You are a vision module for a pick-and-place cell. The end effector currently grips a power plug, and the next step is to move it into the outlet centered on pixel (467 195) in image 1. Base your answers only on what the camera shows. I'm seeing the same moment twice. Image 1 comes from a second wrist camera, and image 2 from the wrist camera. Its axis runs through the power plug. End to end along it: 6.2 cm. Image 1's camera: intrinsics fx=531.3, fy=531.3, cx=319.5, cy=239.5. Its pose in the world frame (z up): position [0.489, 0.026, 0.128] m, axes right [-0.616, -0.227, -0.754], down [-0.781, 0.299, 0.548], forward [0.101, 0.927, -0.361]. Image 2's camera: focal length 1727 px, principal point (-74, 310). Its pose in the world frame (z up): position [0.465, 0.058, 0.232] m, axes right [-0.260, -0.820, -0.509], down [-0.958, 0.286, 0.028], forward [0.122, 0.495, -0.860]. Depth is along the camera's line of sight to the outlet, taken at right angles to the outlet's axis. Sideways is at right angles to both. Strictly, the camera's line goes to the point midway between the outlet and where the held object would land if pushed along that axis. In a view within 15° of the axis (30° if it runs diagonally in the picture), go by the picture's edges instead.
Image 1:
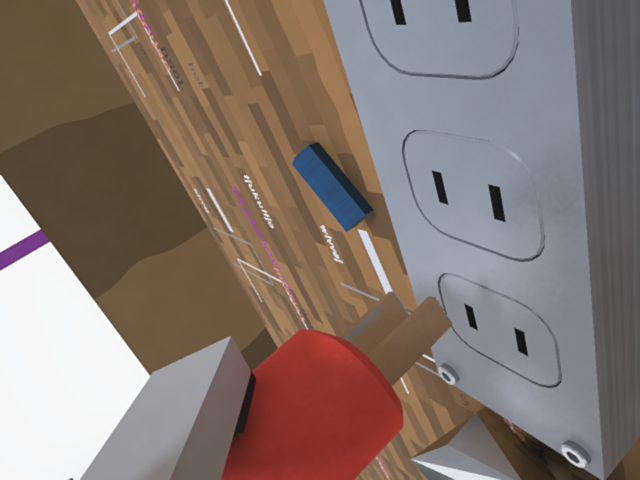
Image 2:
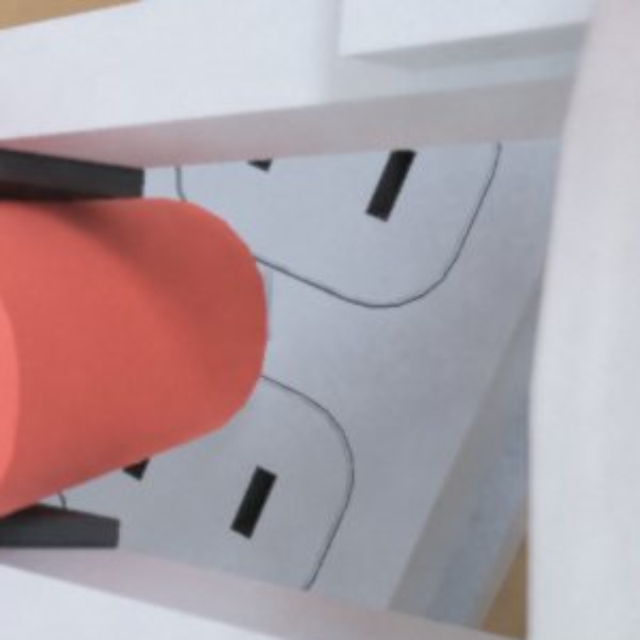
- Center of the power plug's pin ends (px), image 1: (420, 305)
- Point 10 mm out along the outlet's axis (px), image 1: (428, 225)
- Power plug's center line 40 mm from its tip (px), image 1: (252, 468)
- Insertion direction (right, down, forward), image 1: [0.75, -0.55, 0.36]
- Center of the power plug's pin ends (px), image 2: (197, 300)
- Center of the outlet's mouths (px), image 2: (330, 158)
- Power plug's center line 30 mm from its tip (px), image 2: (50, 330)
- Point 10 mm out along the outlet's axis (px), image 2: (295, 152)
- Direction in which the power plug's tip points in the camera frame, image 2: [0.51, -0.08, 0.86]
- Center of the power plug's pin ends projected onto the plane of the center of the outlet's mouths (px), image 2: (256, 296)
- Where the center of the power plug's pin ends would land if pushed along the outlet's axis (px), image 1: (474, 258)
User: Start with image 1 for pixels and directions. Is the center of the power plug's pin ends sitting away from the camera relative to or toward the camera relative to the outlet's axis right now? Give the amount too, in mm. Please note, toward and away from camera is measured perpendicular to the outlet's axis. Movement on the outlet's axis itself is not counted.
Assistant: Away, 11.6 mm
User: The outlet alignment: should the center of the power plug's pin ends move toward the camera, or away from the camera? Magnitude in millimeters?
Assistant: Toward, 11.6 mm
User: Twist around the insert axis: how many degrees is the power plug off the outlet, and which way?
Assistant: 21°, counterclockwise
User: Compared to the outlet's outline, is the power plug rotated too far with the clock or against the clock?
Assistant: against
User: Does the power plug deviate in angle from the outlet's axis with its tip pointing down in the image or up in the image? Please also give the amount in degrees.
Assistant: Up, 3 deg
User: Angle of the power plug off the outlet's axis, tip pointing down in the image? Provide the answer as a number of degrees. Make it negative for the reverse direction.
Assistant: -3
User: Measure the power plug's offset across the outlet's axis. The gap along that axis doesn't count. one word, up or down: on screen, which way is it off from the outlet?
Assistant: down
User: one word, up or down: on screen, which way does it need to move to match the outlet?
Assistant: up
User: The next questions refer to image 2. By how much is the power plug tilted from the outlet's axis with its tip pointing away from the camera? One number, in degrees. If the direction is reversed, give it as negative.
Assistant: 0
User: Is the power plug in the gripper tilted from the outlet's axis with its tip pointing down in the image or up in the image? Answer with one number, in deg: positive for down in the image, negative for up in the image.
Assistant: -3
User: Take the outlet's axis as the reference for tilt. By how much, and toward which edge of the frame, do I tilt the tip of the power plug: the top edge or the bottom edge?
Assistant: 3° toward the bottom edge
